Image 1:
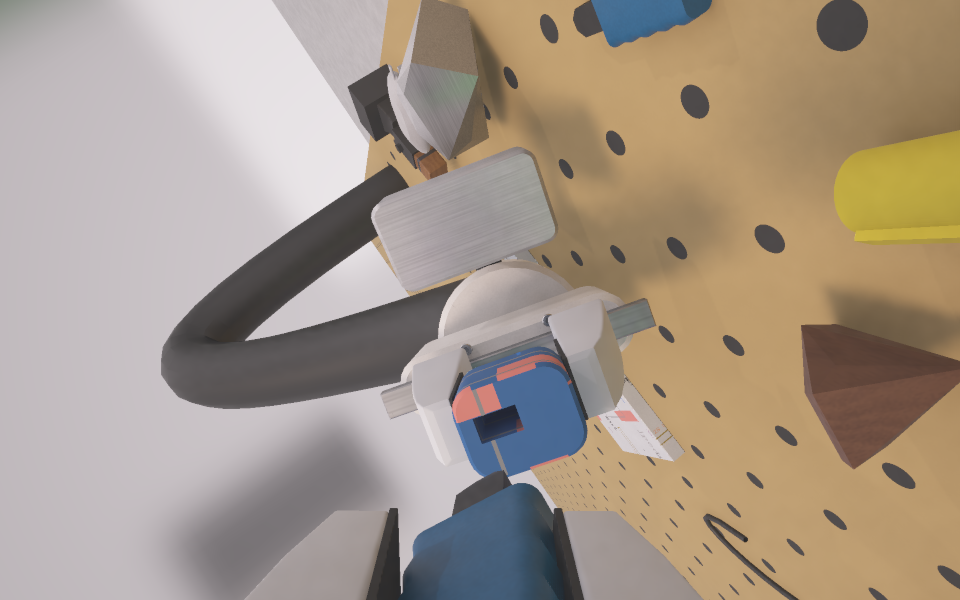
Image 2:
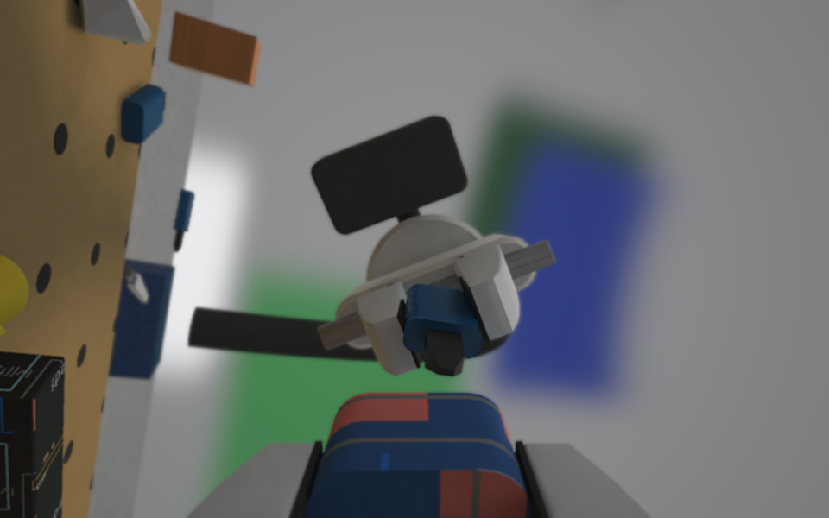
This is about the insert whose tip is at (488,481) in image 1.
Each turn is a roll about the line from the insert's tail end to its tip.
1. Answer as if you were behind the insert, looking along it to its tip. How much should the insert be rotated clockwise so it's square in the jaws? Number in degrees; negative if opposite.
+30

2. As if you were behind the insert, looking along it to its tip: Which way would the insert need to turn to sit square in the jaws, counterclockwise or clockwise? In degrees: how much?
30 degrees clockwise
